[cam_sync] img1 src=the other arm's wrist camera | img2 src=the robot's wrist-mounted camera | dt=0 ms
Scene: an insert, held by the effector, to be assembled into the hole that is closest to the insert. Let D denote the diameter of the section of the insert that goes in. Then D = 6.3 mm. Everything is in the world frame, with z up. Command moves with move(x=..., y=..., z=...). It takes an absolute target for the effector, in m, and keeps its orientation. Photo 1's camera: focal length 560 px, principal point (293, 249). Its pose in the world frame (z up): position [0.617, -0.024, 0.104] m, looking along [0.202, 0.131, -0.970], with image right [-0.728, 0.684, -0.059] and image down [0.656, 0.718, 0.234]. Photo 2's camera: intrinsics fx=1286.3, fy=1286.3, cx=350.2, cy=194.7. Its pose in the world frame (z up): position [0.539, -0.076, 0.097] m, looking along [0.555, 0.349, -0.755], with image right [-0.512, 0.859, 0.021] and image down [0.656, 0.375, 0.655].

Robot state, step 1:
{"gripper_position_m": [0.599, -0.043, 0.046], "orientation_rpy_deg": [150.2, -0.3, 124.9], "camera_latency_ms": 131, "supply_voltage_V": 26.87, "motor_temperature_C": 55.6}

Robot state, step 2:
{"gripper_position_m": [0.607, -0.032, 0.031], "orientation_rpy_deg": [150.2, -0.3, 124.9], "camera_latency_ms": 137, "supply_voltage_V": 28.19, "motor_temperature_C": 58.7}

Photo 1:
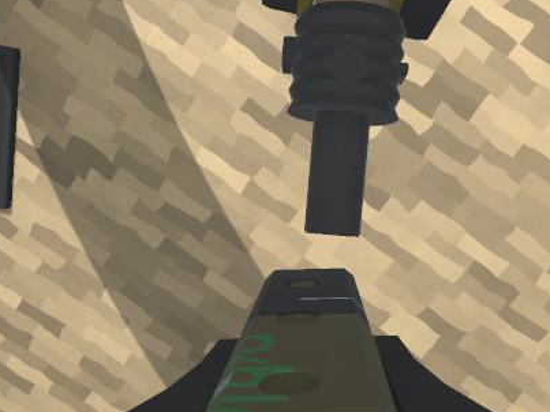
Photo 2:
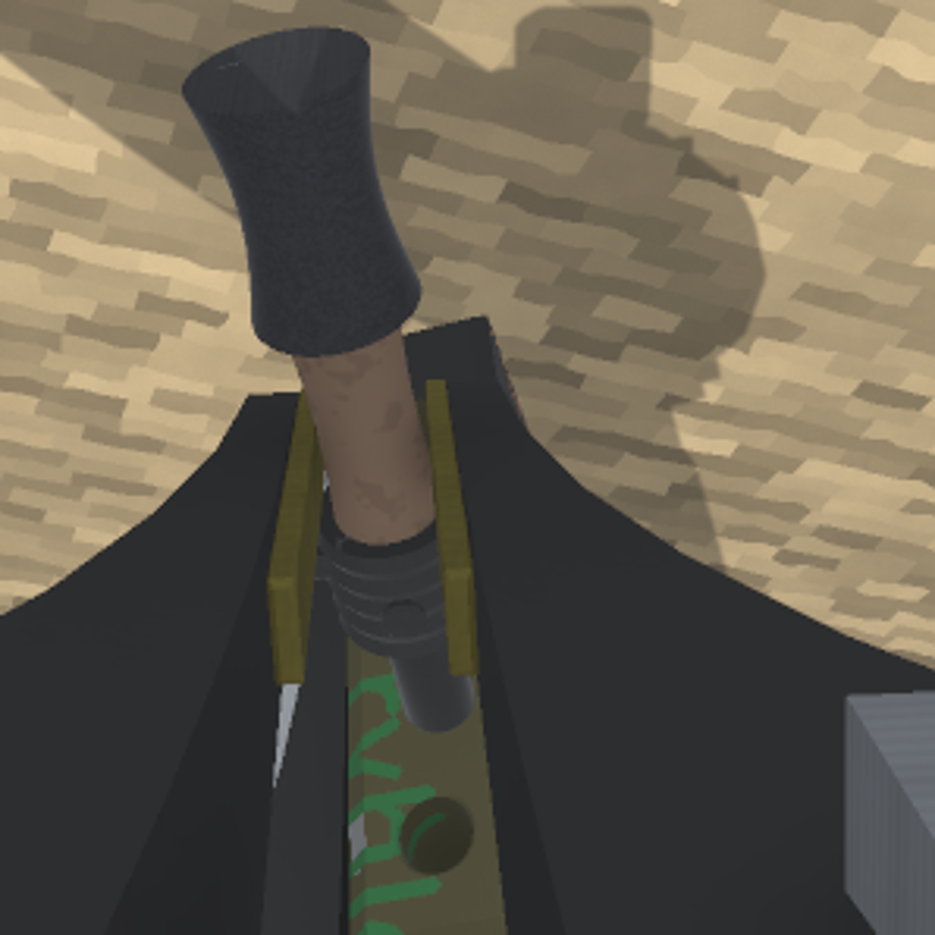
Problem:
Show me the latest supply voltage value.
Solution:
28.19 V

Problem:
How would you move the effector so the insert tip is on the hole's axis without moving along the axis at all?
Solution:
move(x=0.611, y=-0.036, z=0.034)
